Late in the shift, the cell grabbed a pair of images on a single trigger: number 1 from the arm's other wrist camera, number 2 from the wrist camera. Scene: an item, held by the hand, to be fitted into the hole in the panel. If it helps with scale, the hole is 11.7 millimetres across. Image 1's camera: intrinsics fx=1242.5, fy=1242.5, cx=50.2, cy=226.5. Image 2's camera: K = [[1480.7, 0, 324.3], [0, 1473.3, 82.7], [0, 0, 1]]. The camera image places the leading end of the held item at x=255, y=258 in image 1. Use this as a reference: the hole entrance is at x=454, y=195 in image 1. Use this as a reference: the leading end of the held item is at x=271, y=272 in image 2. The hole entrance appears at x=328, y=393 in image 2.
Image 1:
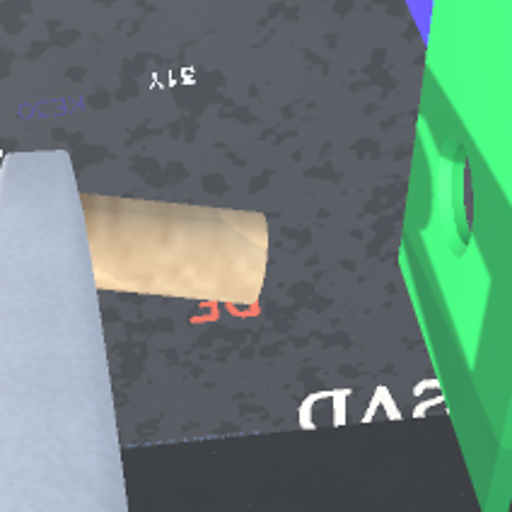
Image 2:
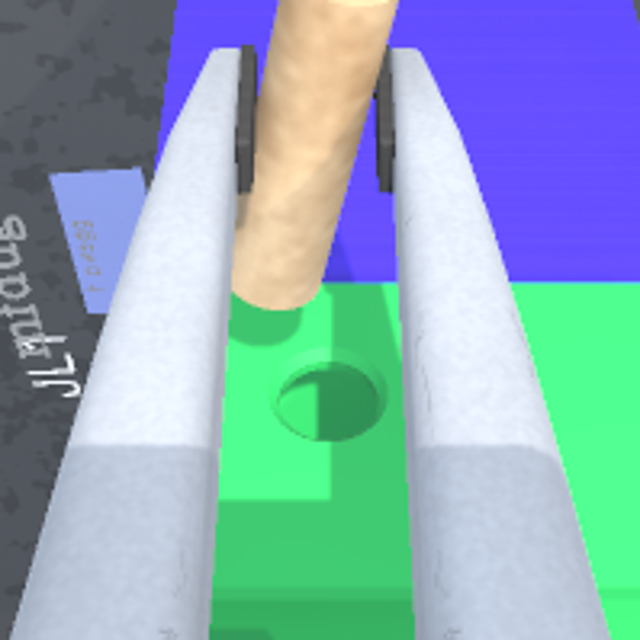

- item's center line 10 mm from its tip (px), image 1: x=170, y=249
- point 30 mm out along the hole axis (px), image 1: x=188, y=210
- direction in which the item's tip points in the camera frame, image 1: [0.99, 0.11, 0.06]
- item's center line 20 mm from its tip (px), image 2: x=306, y=130
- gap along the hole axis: 22 mm
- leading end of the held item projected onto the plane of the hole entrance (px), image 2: x=276, y=407
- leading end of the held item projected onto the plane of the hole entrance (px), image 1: x=452, y=247
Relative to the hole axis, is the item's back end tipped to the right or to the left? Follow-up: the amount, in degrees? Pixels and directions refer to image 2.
11.0 deg right
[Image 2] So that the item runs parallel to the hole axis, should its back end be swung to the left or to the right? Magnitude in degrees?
11.0 deg left
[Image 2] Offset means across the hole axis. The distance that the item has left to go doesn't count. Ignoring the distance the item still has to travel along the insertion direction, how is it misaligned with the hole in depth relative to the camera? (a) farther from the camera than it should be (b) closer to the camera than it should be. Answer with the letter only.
b
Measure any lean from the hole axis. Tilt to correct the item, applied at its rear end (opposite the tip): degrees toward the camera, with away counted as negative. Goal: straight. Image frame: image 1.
-6.2°
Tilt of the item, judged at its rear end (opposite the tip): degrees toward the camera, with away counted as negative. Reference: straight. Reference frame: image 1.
6.2°
